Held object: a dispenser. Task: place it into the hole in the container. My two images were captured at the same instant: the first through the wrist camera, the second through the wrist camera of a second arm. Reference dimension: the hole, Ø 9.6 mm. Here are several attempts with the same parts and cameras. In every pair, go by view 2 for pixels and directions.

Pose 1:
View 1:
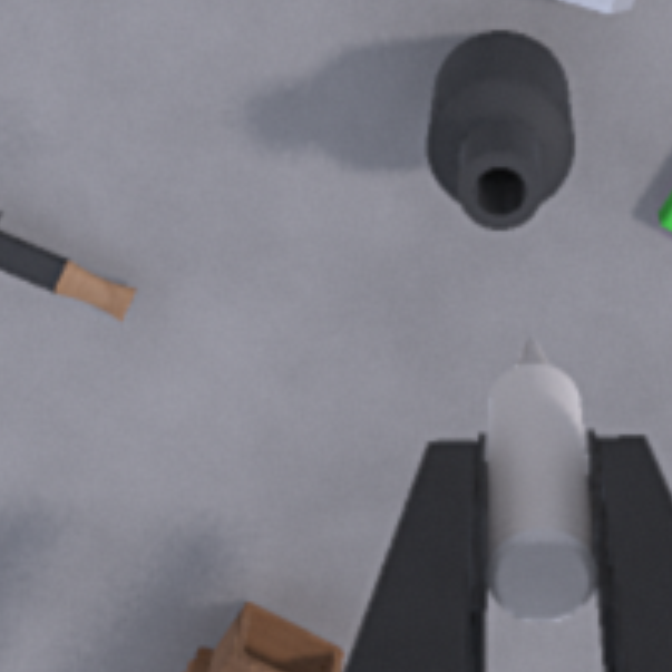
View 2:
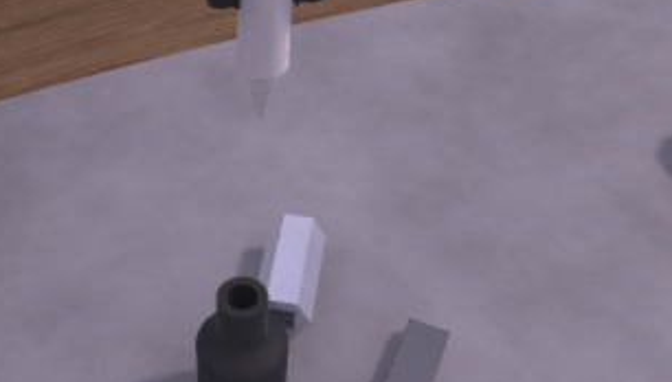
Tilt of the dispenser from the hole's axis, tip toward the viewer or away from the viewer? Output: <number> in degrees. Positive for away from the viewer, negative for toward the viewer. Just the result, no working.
0
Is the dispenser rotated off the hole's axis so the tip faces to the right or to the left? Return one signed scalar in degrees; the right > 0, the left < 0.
0
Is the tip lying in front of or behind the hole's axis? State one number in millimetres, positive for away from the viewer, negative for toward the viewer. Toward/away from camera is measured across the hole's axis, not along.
+3.7
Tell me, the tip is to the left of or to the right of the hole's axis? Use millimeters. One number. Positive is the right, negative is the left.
+4.3
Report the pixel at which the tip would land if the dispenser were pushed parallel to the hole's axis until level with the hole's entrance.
[257, 287]
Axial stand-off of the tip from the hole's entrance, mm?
65.0 mm

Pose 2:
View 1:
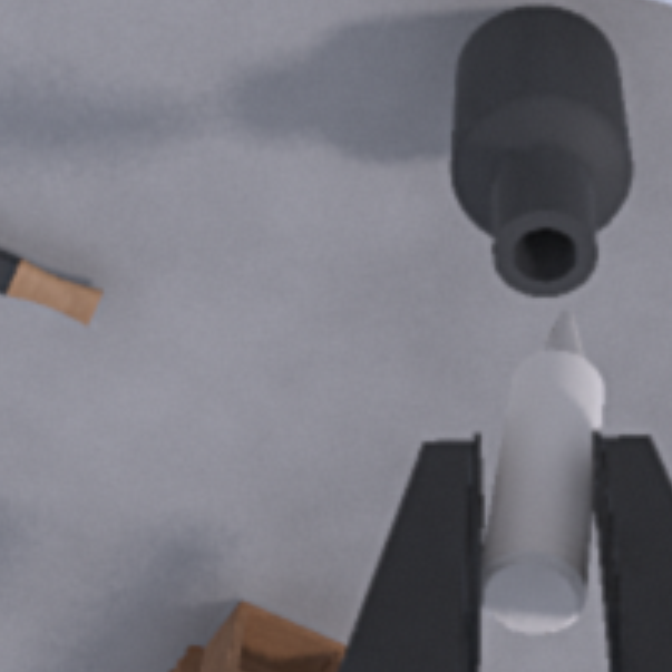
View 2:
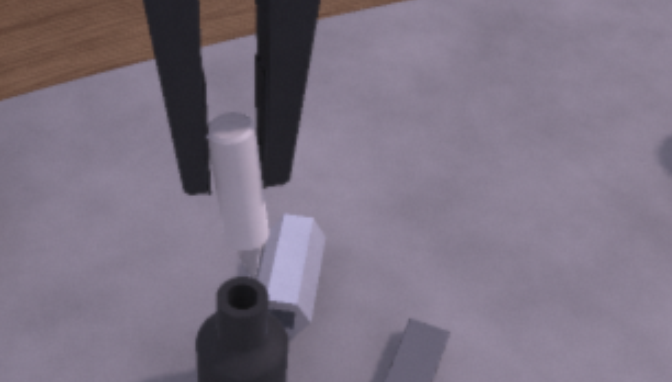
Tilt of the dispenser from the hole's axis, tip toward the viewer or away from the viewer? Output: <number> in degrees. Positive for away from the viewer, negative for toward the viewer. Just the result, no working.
-2
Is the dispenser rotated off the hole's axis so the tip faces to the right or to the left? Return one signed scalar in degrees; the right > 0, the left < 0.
+7
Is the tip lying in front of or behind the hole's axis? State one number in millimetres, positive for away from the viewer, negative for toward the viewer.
-1.8
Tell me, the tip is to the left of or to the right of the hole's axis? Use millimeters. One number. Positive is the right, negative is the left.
+3.0
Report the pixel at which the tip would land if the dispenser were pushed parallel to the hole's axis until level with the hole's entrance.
[252, 301]
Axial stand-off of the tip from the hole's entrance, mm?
11.7 mm

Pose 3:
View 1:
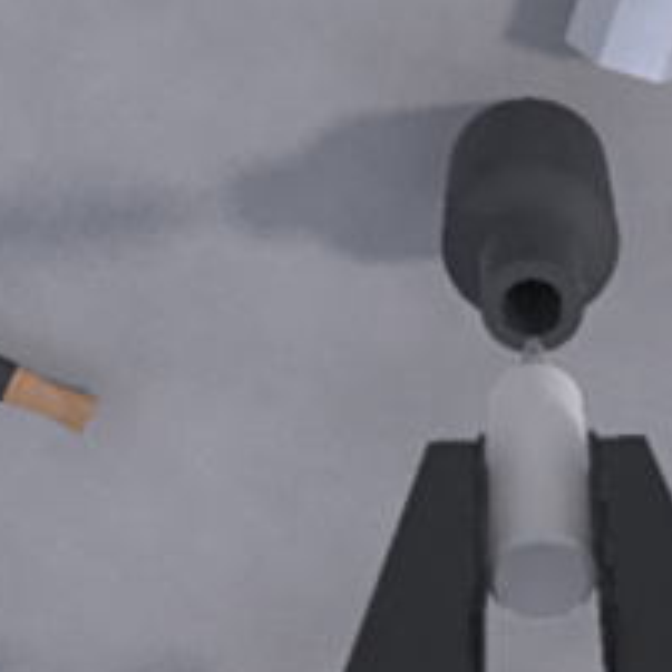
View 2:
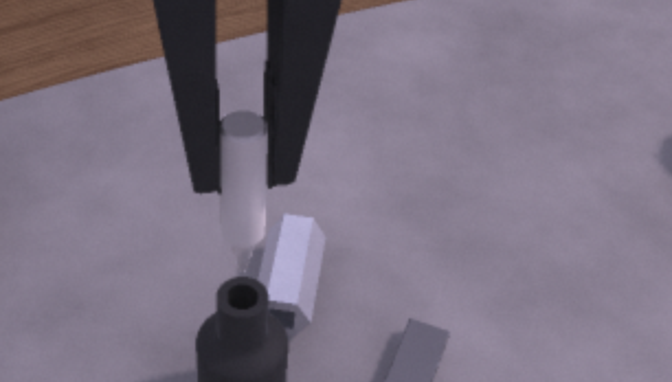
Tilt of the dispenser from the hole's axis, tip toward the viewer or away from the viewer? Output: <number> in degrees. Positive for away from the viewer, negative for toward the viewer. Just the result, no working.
0
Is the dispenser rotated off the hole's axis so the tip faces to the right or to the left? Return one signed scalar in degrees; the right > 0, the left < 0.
0
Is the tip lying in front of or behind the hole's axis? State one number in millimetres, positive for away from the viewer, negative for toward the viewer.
0.0
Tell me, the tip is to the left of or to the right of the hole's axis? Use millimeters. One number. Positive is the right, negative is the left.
0.0
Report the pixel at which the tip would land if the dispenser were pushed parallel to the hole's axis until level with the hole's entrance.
[242, 296]
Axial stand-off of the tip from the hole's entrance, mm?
11.6 mm

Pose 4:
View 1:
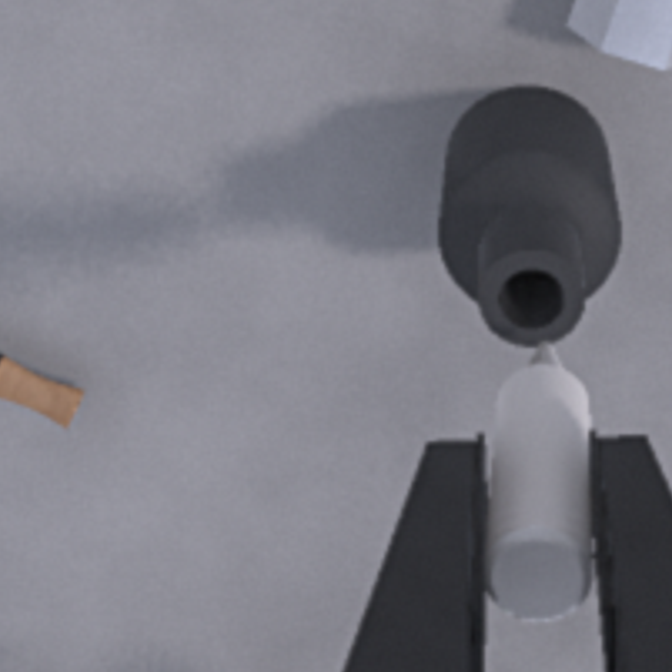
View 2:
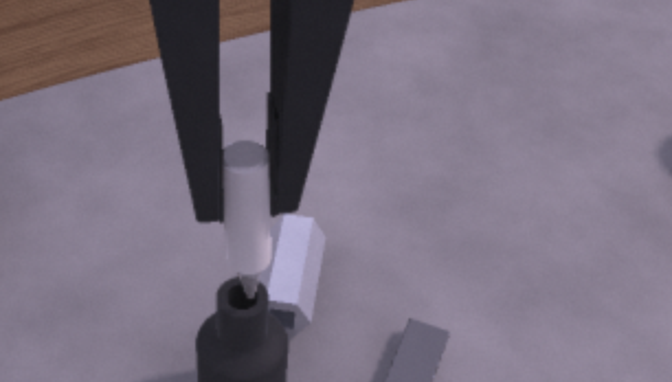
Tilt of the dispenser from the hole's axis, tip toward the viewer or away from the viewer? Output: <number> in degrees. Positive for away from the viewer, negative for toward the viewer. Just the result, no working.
0
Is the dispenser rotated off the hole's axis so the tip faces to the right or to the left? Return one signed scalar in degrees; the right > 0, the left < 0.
+2
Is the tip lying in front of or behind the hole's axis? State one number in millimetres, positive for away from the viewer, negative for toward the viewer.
-4.4
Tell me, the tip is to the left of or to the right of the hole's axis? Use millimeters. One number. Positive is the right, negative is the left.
+2.4
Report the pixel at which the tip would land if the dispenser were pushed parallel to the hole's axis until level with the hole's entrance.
[250, 308]
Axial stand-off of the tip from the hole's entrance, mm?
5.6 mm

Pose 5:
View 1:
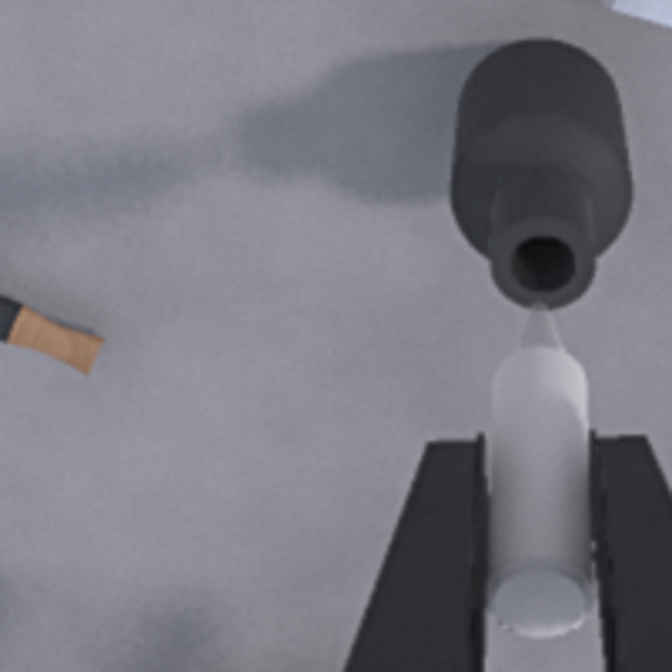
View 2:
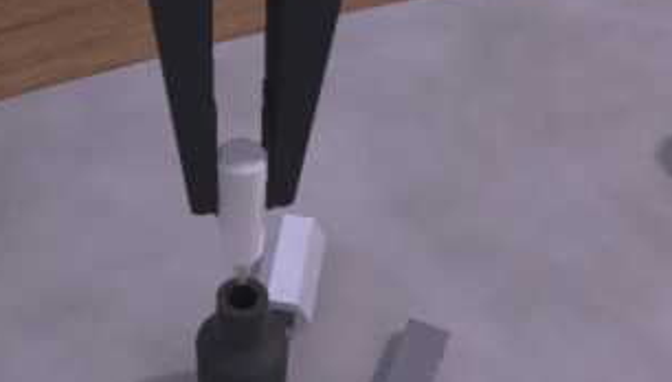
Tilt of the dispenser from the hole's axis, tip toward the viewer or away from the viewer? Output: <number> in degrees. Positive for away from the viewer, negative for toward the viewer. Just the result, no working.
+6
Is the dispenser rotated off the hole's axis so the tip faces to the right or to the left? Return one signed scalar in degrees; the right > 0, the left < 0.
0
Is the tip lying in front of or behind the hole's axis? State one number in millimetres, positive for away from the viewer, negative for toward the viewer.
-2.0
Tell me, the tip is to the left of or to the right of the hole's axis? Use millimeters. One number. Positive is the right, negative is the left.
-0.3
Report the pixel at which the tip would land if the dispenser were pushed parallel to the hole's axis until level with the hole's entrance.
[241, 302]
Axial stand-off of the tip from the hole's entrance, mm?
9.0 mm

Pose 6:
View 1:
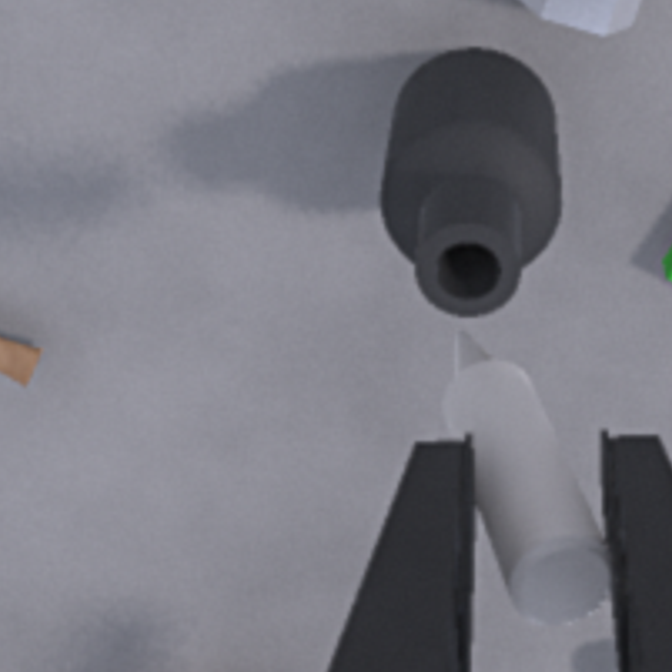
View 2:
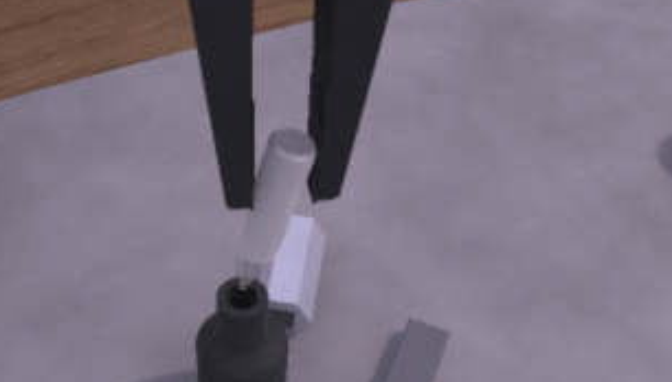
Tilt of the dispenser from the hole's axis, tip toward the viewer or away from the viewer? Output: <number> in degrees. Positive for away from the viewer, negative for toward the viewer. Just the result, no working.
-2
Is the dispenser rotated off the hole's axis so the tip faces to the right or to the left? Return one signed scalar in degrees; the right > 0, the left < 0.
-13
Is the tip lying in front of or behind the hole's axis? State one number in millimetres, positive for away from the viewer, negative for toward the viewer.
-4.9
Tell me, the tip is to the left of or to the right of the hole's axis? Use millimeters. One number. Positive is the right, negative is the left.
-0.2
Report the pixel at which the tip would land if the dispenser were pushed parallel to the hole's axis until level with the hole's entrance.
[241, 309]
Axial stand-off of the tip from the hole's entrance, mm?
10.1 mm
